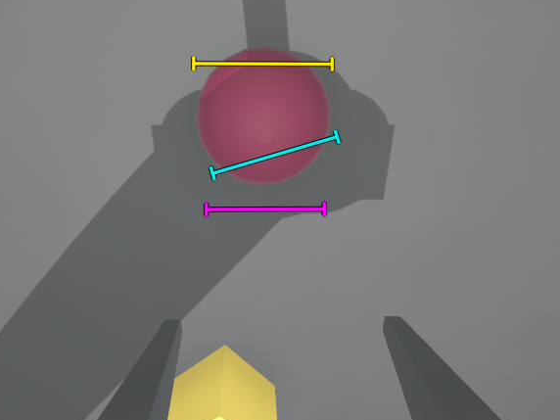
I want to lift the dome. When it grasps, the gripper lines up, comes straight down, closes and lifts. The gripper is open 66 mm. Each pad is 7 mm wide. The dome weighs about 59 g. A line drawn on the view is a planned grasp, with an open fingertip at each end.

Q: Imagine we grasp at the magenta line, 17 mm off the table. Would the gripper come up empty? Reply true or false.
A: true
